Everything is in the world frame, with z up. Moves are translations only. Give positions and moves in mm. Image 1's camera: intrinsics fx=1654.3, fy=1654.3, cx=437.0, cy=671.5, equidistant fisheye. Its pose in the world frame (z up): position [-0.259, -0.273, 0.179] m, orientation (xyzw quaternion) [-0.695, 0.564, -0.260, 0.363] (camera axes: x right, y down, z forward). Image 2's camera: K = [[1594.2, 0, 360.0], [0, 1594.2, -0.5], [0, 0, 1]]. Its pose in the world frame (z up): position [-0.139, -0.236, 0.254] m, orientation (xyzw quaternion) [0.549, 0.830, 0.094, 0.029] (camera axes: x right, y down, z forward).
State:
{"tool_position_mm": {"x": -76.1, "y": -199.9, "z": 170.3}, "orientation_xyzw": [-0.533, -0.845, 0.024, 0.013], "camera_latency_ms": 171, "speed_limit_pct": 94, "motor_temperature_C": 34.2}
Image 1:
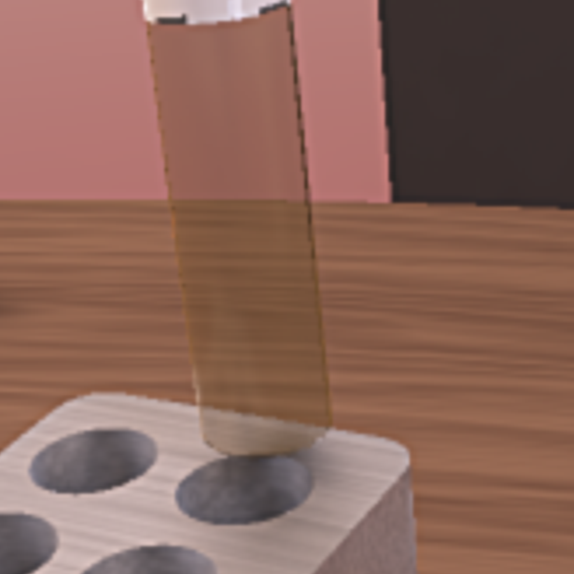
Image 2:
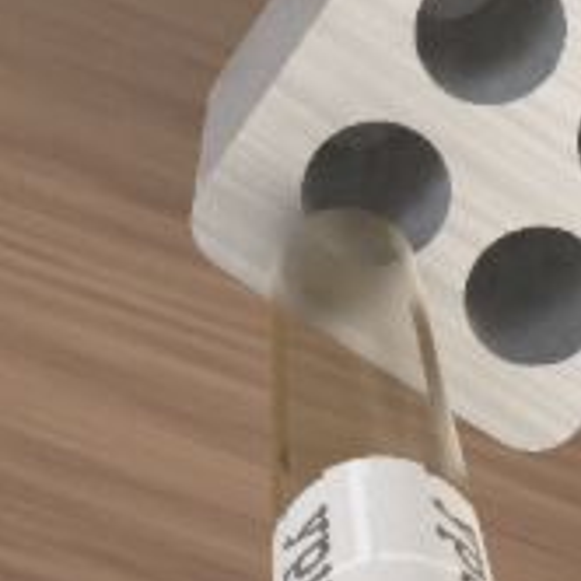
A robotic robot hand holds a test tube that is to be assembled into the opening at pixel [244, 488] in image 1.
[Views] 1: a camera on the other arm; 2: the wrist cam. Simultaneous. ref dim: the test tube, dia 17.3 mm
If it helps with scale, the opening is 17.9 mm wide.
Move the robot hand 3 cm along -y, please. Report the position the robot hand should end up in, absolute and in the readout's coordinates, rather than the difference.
{"x": -76.1, "y": -229.9, "z": 170.3}
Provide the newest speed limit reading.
94%
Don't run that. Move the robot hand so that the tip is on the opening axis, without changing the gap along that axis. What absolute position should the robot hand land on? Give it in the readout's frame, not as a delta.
{"x": -85.8, "y": -199.6, "z": 170.3}
